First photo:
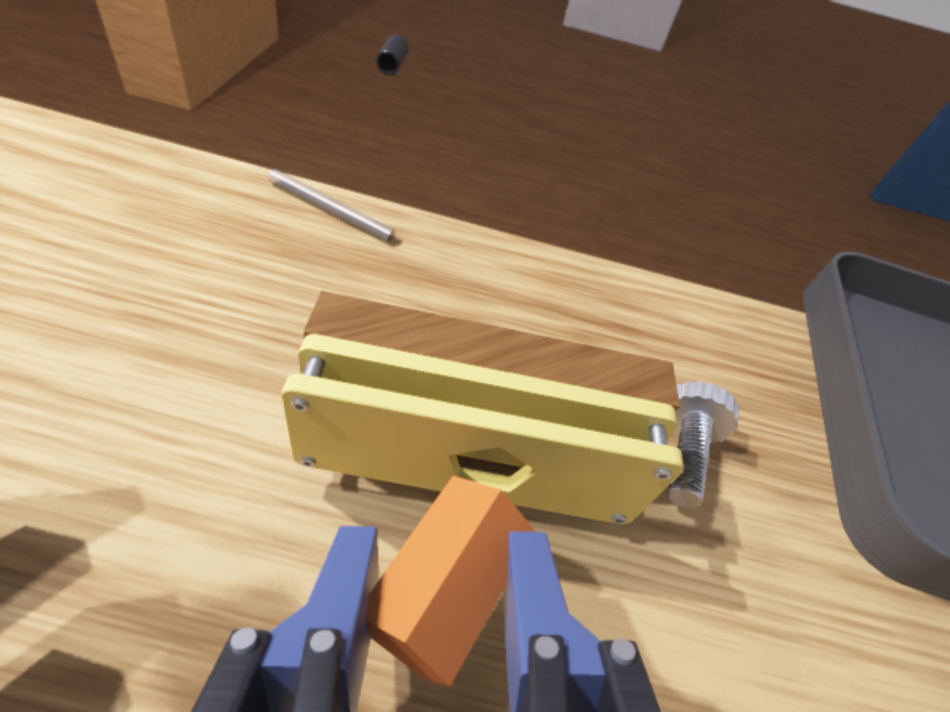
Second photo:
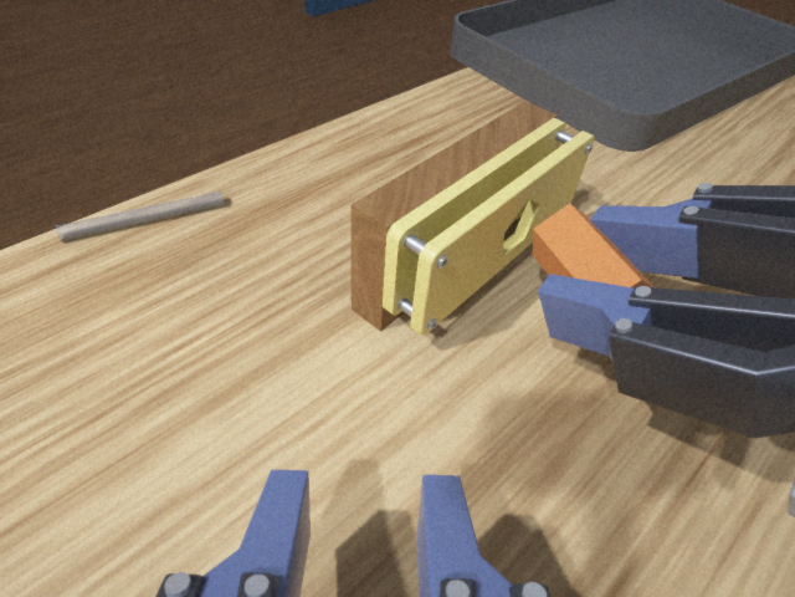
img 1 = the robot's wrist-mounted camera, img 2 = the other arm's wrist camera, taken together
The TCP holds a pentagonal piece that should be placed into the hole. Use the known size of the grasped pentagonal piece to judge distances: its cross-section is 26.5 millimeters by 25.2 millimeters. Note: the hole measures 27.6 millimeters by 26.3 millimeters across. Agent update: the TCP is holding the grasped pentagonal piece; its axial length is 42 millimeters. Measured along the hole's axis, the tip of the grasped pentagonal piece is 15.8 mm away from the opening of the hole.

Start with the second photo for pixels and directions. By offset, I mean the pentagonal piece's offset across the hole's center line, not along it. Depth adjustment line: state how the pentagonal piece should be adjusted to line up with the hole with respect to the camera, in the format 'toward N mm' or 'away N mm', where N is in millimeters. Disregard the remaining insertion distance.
away 5 mm

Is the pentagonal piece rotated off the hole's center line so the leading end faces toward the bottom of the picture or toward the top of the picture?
Up

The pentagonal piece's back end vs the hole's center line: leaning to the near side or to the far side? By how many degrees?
Near side, 18°

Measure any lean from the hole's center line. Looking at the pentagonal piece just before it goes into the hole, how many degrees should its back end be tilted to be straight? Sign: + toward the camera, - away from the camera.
-18°

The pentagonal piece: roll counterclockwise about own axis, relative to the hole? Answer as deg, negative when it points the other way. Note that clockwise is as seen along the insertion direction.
-1

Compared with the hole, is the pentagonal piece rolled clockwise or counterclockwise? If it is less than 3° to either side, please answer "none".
none
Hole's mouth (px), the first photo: (490, 470)
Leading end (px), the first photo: (490, 508)
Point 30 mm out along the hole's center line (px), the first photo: (480, 569)
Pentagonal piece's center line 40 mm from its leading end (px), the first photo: (404, 644)
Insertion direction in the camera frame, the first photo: [0.11, -0.76, 0.64]
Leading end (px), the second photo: (557, 230)
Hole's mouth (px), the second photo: (520, 226)
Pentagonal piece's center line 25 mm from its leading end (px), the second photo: (595, 273)
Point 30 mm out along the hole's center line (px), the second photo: (583, 262)
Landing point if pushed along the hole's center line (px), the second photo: (524, 212)
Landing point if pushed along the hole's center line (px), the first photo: (495, 458)

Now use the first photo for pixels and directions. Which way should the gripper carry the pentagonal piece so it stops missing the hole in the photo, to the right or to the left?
It should carry it to the left.

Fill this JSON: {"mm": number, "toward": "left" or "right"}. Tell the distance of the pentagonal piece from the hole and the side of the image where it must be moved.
{"mm": 1, "toward": "left"}
